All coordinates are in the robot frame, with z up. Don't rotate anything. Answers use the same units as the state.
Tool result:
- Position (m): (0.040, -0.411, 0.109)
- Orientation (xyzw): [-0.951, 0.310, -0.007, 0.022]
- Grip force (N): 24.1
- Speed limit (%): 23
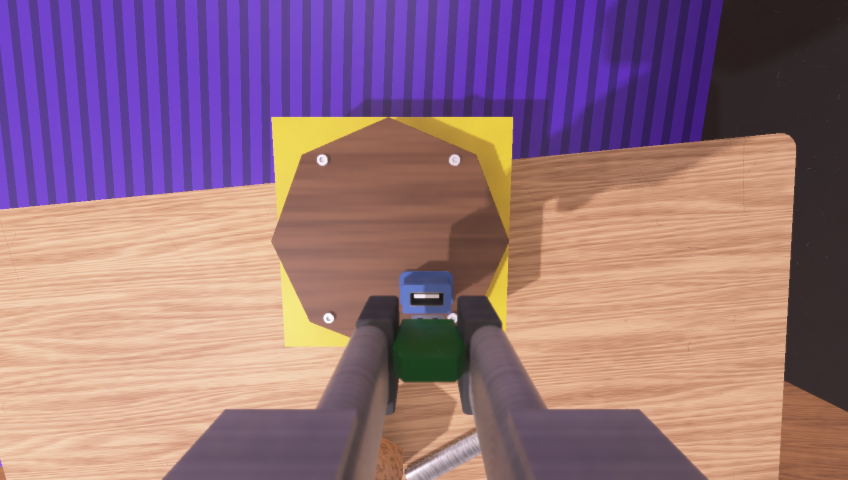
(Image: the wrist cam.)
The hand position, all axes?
(0.040, -0.411, 0.109)
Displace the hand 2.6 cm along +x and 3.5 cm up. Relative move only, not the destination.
(0.026, 0.000, 0.035)
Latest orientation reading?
[-0.951, 0.310, -0.007, 0.022]
